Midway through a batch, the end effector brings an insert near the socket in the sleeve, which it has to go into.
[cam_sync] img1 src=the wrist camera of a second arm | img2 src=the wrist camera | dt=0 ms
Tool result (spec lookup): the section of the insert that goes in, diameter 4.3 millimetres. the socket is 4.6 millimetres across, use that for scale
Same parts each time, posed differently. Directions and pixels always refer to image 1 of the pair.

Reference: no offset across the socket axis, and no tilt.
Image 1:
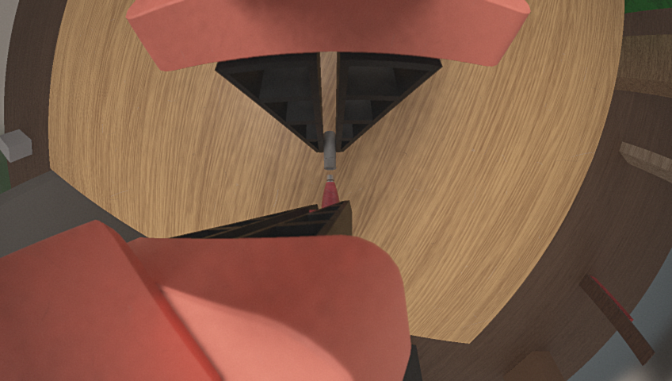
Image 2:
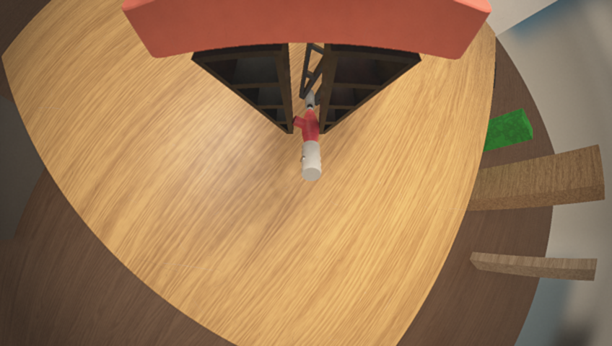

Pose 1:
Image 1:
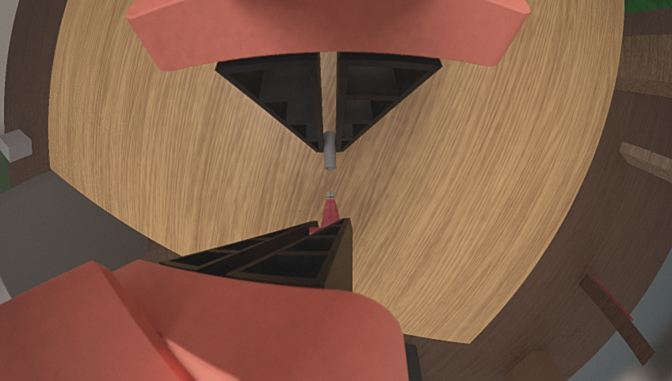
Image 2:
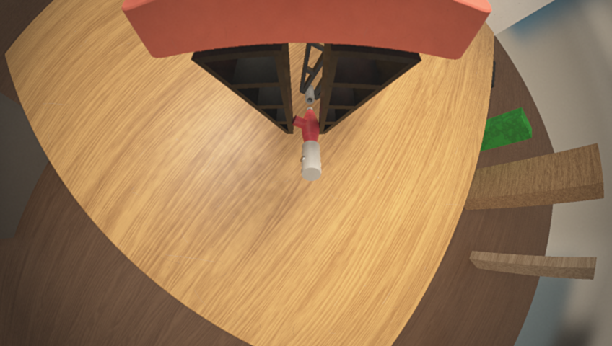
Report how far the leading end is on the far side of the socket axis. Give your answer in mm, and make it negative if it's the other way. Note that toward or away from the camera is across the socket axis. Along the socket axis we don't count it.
0.0

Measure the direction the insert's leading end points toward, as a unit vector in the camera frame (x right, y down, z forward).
[-0.02, -0.97, 0.24]
